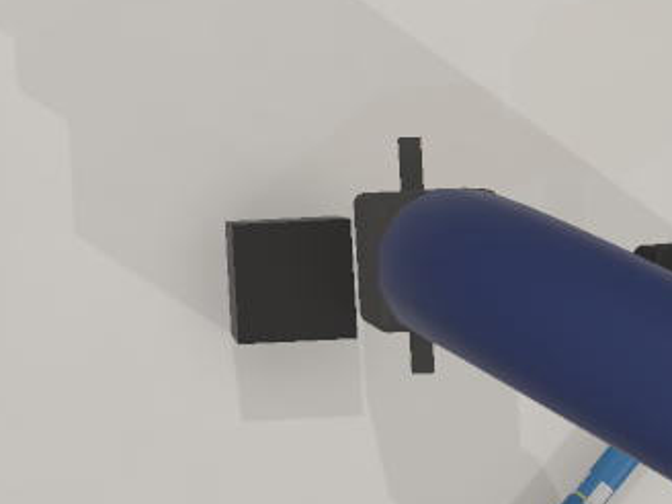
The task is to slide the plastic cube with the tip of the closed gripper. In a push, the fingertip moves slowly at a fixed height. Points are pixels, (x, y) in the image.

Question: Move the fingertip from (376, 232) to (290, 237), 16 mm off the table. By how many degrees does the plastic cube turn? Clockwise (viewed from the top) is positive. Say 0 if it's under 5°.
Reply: -24
